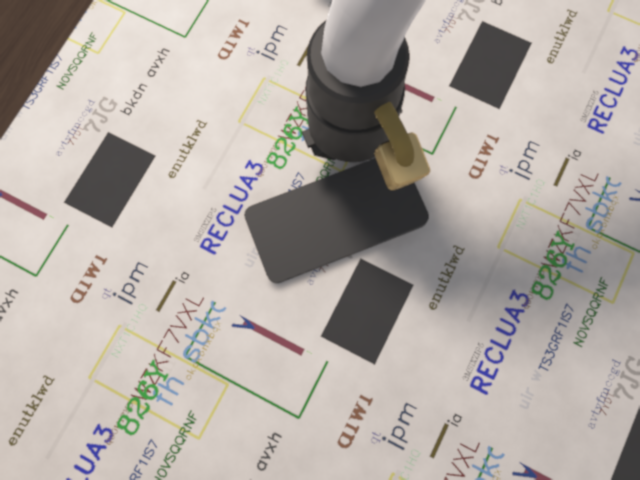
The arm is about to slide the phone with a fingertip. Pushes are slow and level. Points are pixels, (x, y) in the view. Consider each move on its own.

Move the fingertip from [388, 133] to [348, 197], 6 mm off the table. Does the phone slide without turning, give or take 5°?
No.

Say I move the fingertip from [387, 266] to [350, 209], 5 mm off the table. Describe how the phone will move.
It slides, and turns counterclockwise by about 15° (seen from above).

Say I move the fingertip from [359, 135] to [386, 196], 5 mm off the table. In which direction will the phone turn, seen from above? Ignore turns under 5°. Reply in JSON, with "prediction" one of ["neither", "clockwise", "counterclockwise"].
{"prediction": "clockwise"}

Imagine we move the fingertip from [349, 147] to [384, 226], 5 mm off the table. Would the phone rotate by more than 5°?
Yes
